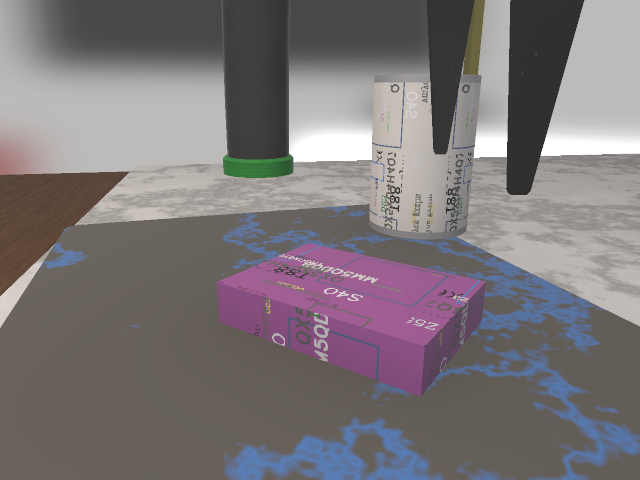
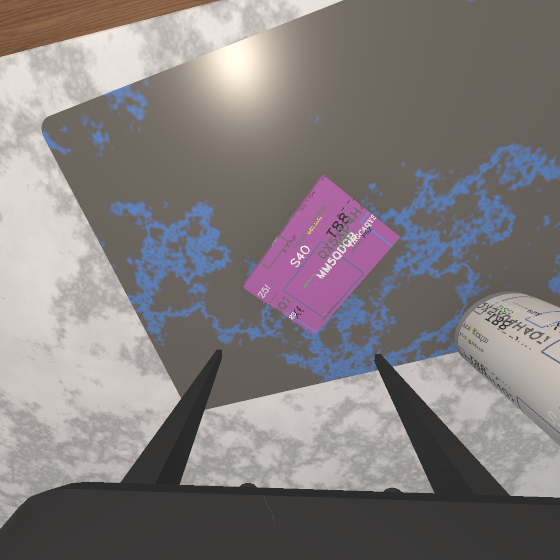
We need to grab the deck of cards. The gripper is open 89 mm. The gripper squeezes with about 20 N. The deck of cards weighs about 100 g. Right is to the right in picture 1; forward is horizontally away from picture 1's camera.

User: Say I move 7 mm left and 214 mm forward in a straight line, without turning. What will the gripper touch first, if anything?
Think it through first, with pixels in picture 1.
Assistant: Path of the gripper's tip: (469, 169) to (382, 127)
Height above the table: 72 mm to 72 mm
After 96 mm, a finger hits the can at (413, 74).
Answer: The can
